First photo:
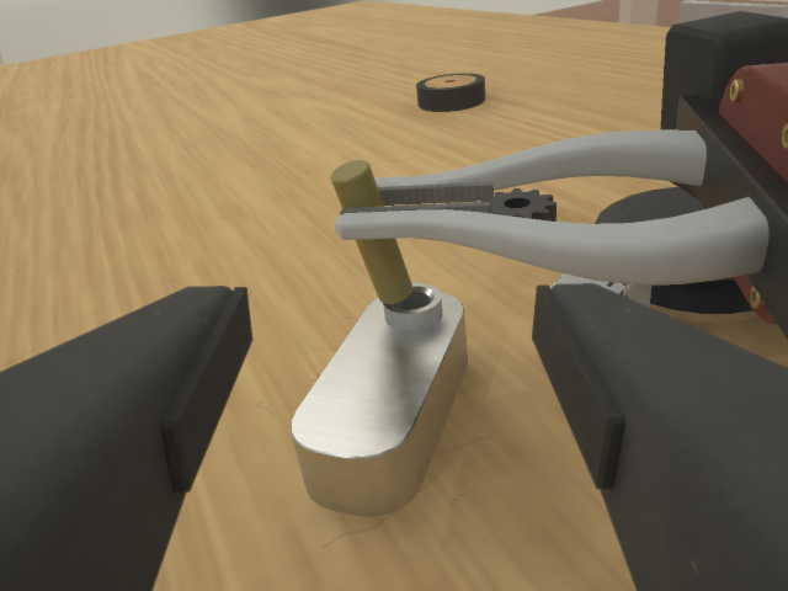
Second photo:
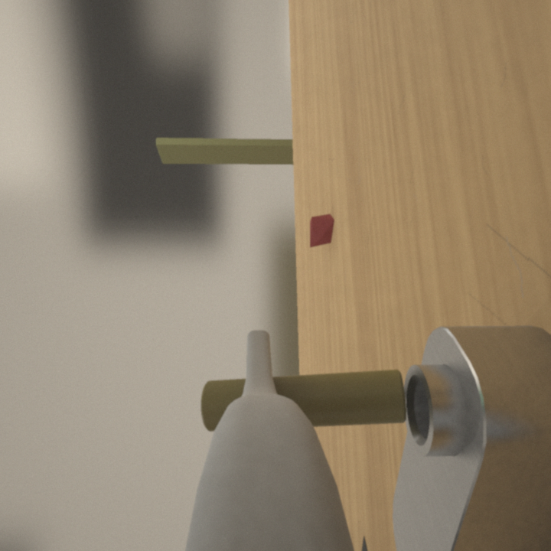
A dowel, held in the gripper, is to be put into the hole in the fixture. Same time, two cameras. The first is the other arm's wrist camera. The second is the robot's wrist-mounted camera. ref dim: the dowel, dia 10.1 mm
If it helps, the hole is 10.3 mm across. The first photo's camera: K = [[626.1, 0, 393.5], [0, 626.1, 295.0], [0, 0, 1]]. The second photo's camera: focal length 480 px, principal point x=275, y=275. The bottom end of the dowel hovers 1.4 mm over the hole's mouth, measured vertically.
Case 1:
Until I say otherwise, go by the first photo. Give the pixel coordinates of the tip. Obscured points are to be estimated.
x=395, y=293
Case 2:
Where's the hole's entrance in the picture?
x=411, y=297
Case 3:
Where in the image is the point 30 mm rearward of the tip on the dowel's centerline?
x=361, y=201
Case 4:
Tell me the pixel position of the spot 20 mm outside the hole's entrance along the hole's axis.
x=403, y=232
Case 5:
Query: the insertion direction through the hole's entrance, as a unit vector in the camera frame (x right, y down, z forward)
[0.12, 0.85, 0.51]
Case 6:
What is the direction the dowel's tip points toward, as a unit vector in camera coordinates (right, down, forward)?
[0.29, 0.76, 0.59]
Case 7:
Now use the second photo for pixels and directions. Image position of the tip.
x=402, y=395
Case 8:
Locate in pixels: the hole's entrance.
x=417, y=409
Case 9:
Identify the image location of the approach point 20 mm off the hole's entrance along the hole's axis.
x=309, y=411
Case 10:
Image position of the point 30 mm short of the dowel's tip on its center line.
x=250, y=403
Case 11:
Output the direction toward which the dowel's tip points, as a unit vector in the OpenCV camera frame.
[0.98, -0.09, -0.15]
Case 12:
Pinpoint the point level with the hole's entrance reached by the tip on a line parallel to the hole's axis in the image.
x=410, y=395
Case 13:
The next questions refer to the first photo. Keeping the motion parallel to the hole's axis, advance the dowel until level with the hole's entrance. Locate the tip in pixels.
x=396, y=297
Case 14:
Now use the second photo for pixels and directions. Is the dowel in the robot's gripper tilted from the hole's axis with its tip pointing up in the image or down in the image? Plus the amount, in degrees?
Up, 2 deg
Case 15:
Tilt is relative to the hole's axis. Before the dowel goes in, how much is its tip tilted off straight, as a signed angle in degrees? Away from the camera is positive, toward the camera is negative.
-12°
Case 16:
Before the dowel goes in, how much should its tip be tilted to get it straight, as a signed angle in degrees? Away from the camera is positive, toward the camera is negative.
+12°
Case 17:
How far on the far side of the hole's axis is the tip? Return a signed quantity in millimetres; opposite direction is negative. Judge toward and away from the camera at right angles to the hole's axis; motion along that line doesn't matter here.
3.5
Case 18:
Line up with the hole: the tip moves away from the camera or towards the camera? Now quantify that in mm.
Towards, 3.5 mm
